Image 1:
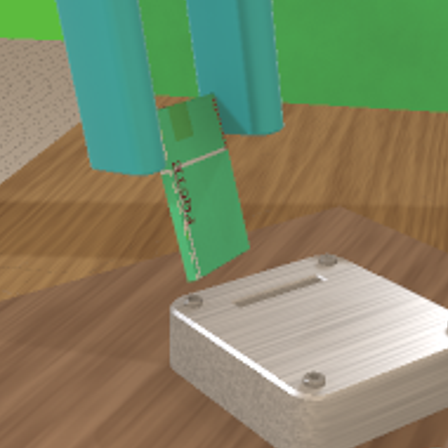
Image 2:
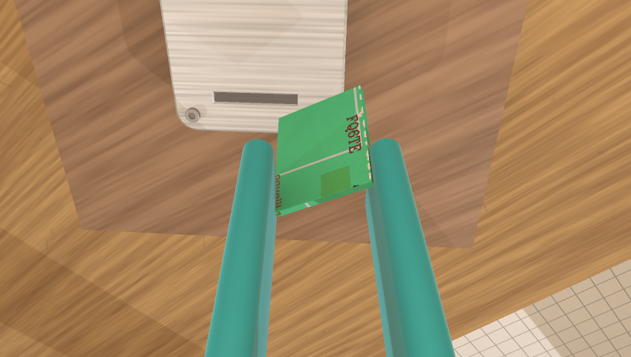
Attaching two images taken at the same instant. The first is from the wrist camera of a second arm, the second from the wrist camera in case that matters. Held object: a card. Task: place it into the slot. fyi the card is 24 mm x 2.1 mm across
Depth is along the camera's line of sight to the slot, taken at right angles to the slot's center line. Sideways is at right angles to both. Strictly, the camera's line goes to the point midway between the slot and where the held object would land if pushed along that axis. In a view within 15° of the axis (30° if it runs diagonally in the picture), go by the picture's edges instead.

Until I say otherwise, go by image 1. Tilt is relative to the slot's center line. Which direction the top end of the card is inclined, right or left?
It is inclined to the left.
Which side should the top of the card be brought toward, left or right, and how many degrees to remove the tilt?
Right, 16°
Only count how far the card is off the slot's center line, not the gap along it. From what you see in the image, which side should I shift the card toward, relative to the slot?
The right
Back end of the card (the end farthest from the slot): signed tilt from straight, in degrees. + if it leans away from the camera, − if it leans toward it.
13°
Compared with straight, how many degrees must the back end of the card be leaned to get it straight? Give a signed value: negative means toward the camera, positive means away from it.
-13°
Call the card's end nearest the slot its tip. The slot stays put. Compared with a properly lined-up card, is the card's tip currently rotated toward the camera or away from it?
The tip is rotated 13° toward the camera.
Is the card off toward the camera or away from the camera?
toward the camera
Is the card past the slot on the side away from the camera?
No
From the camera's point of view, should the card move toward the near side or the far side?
Toward the far side.
